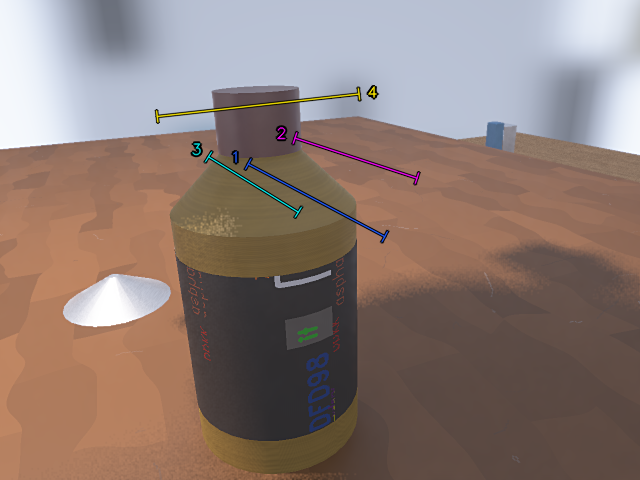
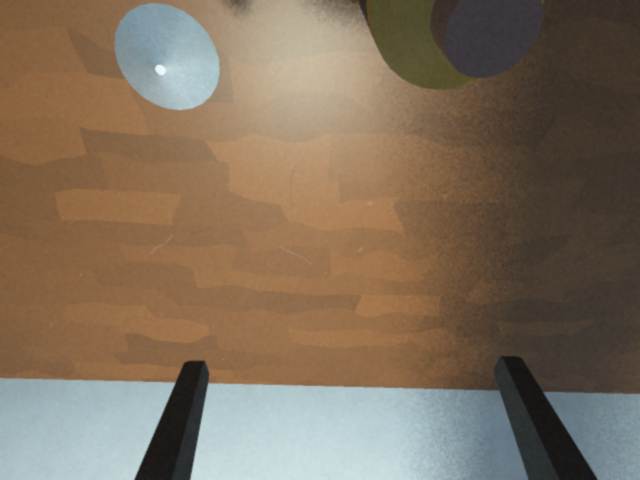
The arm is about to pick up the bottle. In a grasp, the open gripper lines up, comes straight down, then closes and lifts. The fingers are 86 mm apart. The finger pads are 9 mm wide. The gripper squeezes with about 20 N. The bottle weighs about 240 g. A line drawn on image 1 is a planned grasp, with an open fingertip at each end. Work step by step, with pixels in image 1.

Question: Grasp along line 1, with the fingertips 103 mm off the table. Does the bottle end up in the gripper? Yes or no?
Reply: Open fingertips: (248, 164) and (384, 236)
Way in: a finger hits the bottle at (229, 89).
Answer: No
